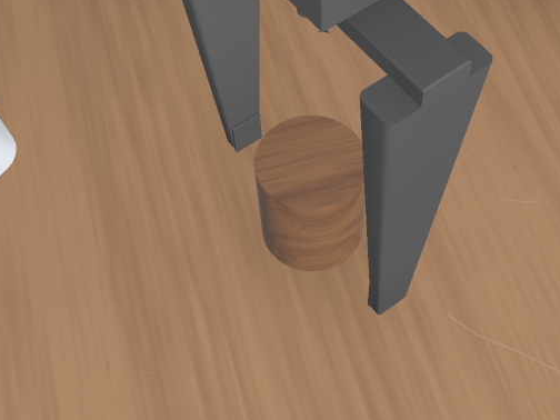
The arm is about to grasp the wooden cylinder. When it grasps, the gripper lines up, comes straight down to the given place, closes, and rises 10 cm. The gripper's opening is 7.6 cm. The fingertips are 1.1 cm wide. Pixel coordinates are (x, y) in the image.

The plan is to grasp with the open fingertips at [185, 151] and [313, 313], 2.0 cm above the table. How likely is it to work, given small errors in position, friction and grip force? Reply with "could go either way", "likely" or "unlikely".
unlikely
